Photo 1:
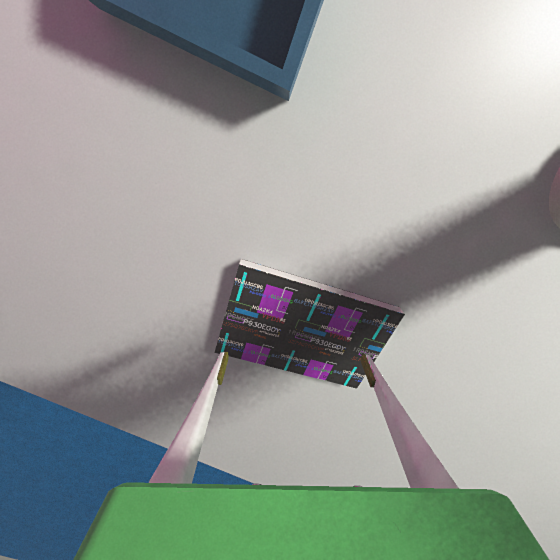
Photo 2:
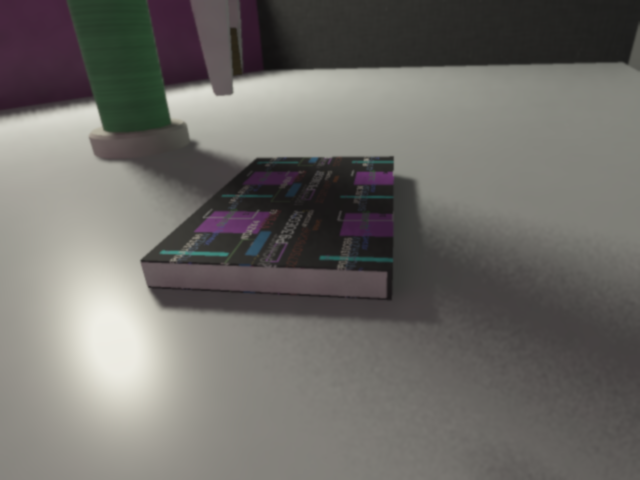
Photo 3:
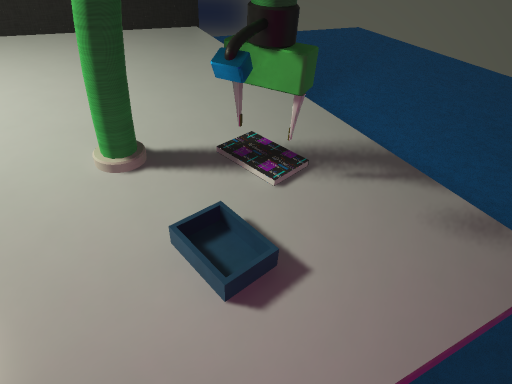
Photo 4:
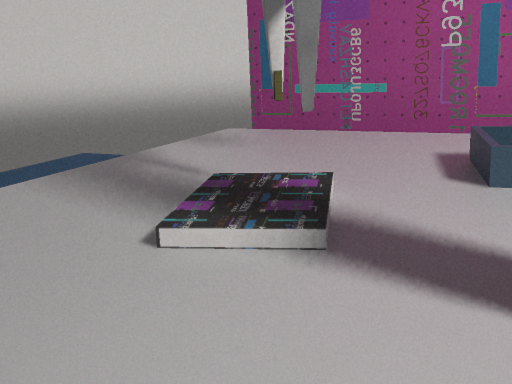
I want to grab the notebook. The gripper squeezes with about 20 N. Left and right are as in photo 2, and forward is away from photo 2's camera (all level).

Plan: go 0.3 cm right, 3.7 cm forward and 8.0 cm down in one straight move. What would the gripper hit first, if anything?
The notebook
